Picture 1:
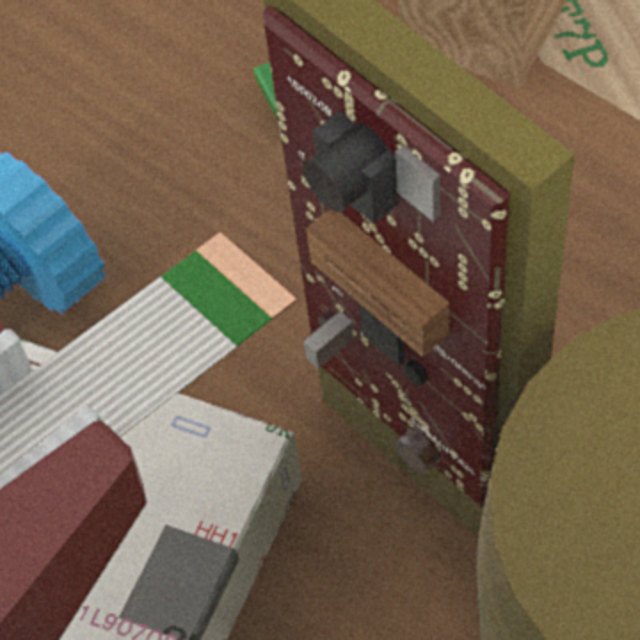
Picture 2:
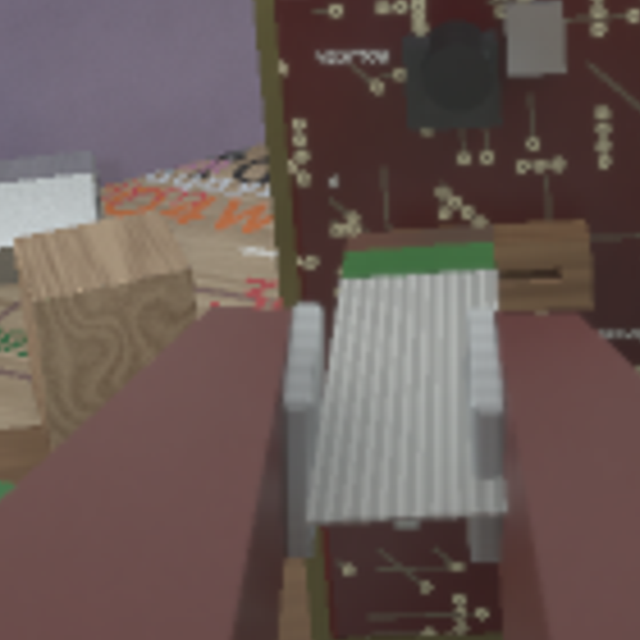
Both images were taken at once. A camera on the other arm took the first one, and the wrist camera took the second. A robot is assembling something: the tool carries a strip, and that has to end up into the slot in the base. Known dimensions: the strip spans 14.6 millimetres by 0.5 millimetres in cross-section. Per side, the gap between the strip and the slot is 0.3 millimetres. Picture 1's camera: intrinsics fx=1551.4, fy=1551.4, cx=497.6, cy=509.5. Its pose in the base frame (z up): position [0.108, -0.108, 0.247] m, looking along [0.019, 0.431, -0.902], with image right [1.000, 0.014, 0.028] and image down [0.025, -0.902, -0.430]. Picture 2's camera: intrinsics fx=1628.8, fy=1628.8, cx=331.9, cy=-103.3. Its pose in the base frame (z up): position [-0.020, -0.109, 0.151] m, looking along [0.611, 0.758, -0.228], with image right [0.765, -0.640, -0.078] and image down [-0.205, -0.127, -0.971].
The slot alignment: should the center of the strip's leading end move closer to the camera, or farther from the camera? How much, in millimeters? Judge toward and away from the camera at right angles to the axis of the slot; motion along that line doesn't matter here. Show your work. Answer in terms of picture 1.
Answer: Picture 1: tip at [257, 266], slot at [365, 292]
Picture 2: tip at [420, 232], slot at [489, 278]
Let g be the gap along the axis, d the offset away from picture 1's camera, and s the offset downward in picture 1
s ≈ -11.4 mm
In picture 1 it looks 8.4 mm out along the axis: 0.93 g + 0.36 d + 0.01 s = 8.4
In picture 2 it looks -5.1 mm out along the axis: 0.45 g + 0.77 d + 0.45 s = -5.1
Solving: g = 11.8 mm, d = -6.9 mm
So: Farther, 6.9 mm

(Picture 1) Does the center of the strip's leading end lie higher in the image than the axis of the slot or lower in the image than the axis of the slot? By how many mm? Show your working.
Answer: Tip at [257, 266], slot at [365, 292]
Gap along the axis ≈ 11.6 mm
Pushed straight in, it lands at [324, 213]
Its miss has a component of 87.4 px up in the image
Scale that way ≈ 7.66 px/mm
Offset = 87.4 / 7.66 = 11.4 mm
So: Higher, 11.4 mm

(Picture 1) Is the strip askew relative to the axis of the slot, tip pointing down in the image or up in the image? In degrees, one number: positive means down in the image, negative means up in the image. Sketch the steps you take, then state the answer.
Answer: Tip at [257, 266]
30 mm back along its center line: [70, 407]
If it were straight, that would be at [74, 412]
The difference has a component of 6.5 px up in the image
At about 8.44 px/mm, that's 6.5 / 8.44 = 0.8 mm
Its rear end leans asin(0.8 / 30) = 2° that way, so its tip points down in the image
So: 2

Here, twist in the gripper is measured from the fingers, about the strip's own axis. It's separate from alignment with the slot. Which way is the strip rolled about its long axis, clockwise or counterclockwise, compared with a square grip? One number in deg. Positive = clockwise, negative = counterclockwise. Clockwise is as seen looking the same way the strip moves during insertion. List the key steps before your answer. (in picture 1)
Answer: Across its tip, its midline runs from [221, 234] to [295, 299]
Square in the fingers, that would run from [220, 230] to [295, 302]
So it's rolled about 6° counterclockwise
So: -6
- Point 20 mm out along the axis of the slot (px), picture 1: [255, 383]
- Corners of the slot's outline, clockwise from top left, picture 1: [325, 257], [404, 324], [404, 328], [326, 262]
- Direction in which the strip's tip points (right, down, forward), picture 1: [0.70, -0.62, 0.34]
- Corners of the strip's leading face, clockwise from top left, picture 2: [349, 234], [491, 224], [491, 229], [349, 239]
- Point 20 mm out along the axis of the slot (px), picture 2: [498, 373]
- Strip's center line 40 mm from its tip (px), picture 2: [410, 449]
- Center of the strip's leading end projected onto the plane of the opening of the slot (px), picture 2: [419, 185]

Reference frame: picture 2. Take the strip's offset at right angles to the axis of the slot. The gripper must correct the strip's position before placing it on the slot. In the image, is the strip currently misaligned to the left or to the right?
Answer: To the left

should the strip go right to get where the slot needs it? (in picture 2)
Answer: yes
